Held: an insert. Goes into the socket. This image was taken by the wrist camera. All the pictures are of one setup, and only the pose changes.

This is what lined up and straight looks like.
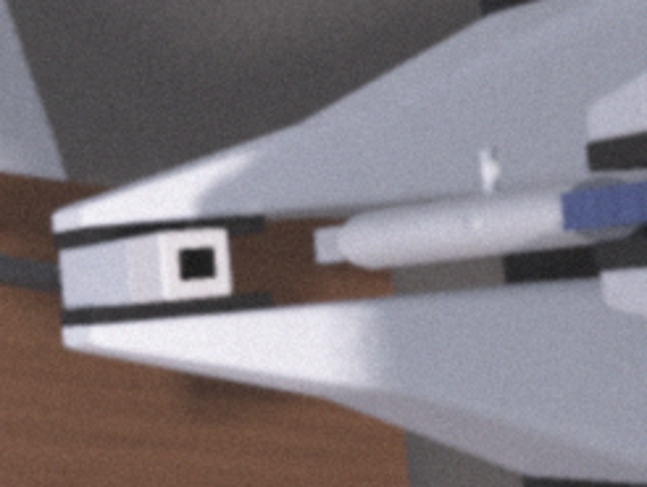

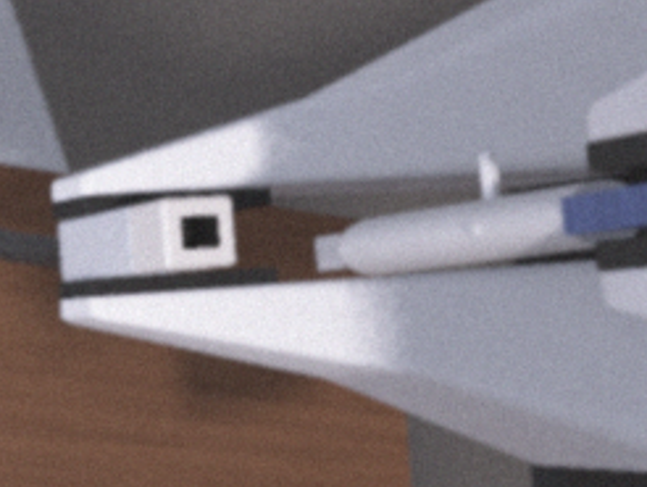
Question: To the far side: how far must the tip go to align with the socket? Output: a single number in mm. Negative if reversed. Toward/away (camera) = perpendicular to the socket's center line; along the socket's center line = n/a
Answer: -2.2

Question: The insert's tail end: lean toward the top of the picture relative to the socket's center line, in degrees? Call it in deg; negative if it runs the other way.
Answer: 1
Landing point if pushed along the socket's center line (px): (222, 267)

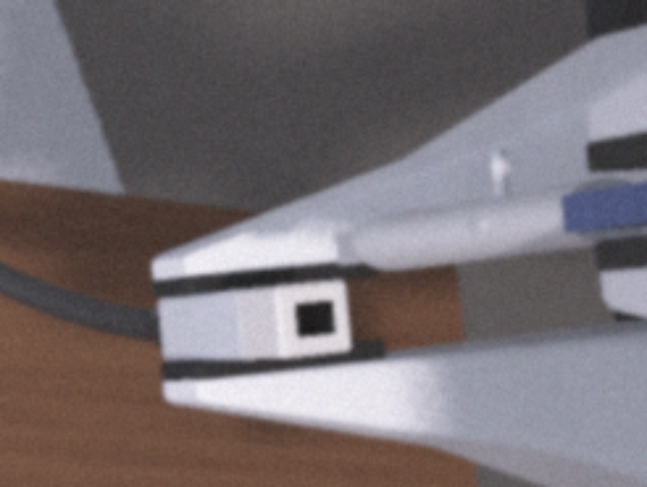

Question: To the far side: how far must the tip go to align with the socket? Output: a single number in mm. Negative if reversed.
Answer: 3.1

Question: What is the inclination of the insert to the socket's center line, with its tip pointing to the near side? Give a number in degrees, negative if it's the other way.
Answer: -3

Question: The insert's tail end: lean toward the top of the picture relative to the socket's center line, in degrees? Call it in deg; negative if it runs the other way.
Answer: 0
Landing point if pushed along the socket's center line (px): (283, 257)

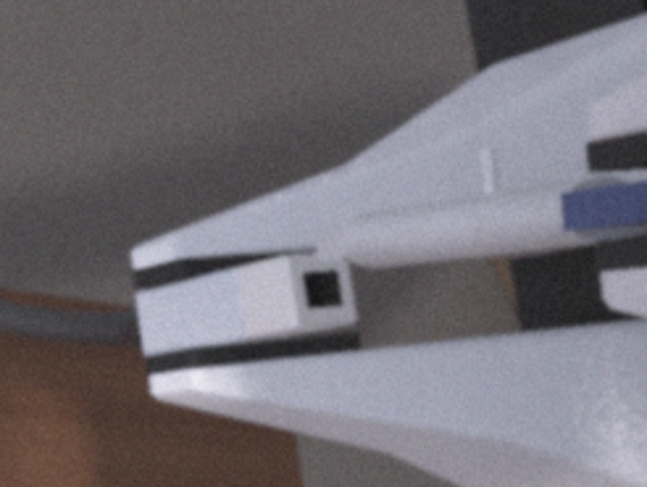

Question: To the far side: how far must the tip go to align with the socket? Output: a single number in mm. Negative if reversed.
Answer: 3.1

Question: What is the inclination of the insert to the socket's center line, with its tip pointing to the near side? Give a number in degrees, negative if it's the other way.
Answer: -9

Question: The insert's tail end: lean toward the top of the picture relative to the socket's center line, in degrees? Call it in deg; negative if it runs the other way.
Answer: -4
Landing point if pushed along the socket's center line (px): (291, 255)

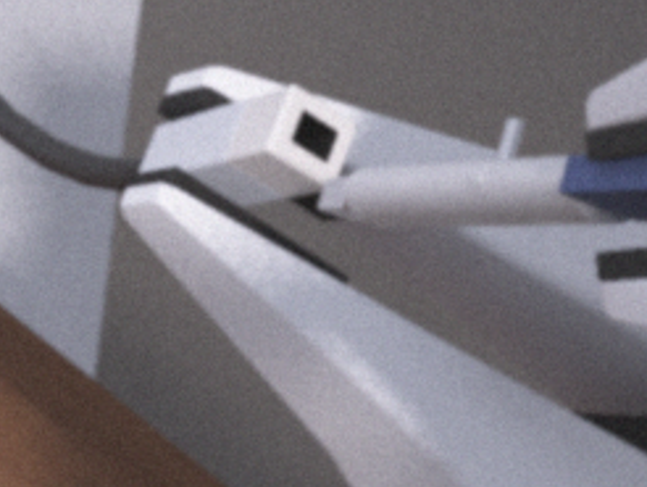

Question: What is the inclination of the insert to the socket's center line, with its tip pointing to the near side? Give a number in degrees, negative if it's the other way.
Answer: -4

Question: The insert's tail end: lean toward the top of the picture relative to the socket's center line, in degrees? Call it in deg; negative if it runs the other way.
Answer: -5
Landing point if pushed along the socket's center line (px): (318, 203)
